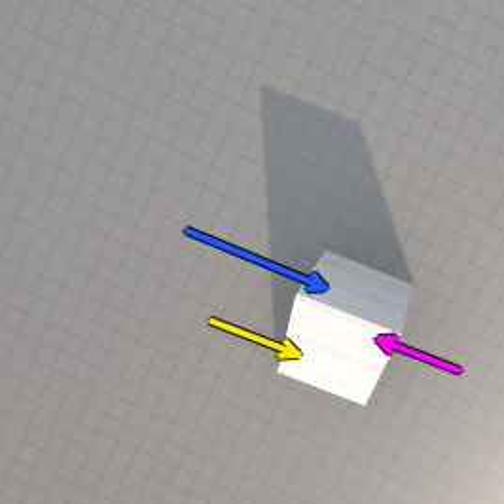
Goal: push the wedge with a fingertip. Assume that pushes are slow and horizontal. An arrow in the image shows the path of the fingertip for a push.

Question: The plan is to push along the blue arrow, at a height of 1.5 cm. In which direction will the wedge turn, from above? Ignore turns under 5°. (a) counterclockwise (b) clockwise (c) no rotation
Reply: b

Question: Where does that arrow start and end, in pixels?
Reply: From (187, 230) to (324, 287)
